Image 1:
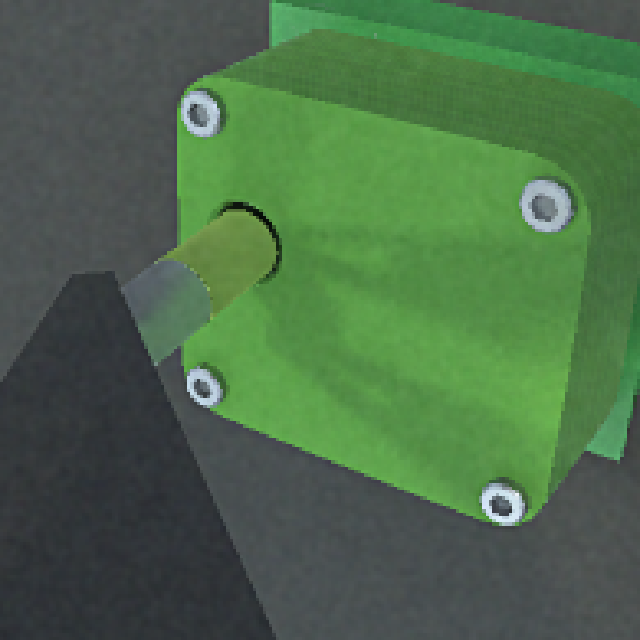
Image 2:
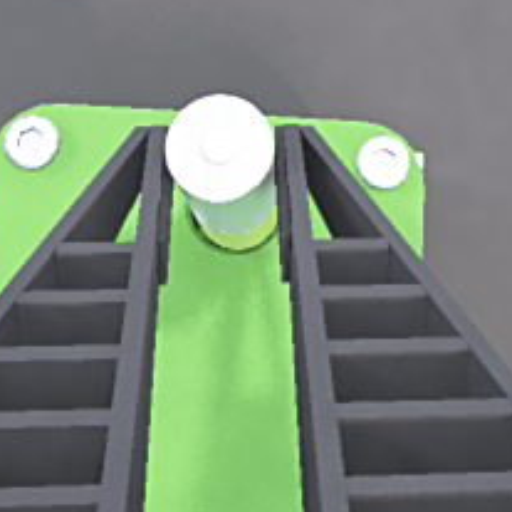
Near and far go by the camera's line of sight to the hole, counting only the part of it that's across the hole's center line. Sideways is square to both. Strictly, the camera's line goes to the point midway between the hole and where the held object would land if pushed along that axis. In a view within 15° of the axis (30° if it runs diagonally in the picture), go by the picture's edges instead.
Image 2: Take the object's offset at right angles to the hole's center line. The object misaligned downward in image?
Yes
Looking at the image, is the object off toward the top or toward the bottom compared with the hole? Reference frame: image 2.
It's off toward the bottom of the image.
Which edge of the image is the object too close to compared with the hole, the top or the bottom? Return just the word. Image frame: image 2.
bottom
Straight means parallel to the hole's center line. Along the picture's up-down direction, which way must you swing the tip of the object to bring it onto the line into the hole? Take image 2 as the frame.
Downward
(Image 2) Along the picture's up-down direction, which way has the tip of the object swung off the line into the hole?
Upward
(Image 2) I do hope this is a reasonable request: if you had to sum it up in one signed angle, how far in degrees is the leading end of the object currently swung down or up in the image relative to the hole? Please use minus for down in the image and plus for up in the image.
+3°
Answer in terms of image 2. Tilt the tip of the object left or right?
Left
